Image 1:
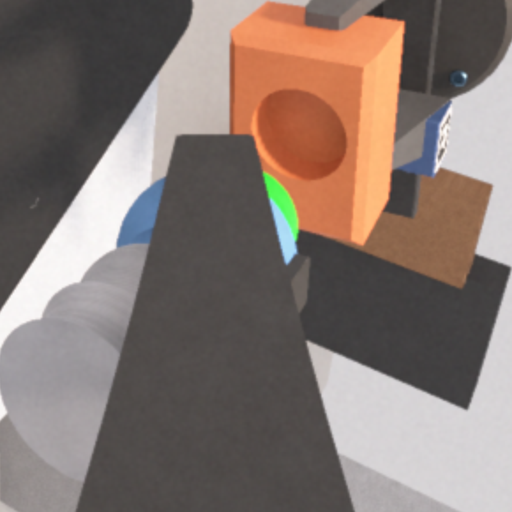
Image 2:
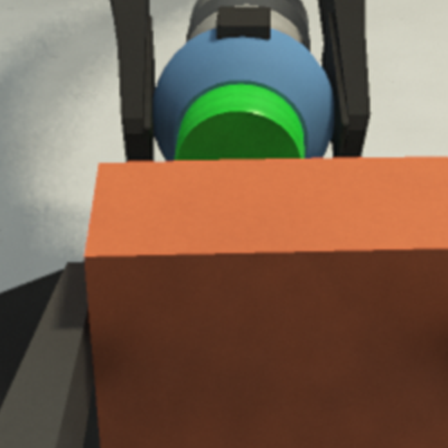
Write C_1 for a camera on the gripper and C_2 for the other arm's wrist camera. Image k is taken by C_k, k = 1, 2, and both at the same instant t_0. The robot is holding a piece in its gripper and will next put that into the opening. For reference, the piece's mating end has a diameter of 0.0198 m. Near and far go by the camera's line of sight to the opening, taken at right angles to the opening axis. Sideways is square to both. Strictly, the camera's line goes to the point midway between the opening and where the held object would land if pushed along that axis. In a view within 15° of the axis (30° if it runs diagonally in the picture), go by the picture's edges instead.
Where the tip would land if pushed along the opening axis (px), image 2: (248, 254)
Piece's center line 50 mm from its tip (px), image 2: (248, 41)
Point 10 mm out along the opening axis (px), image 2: (280, 208)
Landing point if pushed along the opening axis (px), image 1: (293, 156)
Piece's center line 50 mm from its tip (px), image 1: (100, 374)
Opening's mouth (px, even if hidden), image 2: (286, 248)
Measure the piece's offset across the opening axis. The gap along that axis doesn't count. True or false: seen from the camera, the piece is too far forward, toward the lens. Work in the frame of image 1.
False
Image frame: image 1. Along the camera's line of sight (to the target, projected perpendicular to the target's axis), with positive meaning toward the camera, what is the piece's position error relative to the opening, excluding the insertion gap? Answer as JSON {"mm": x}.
{"mm": -4.7}
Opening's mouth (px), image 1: (298, 135)
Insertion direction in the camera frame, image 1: [0.43, -0.36, 0.83]
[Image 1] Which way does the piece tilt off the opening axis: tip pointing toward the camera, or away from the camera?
Away
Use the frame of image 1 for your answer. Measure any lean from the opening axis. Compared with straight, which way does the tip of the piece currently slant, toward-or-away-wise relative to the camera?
Away from the camera
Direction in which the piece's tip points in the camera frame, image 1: [0.42, -0.28, 0.86]
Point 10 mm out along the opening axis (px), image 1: (279, 157)
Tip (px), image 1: (248, 214)
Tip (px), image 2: (239, 167)
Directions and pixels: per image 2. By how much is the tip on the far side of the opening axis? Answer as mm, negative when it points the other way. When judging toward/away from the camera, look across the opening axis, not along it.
0.2
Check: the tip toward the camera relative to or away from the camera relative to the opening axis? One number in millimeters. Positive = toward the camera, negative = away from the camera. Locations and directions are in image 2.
-0.2
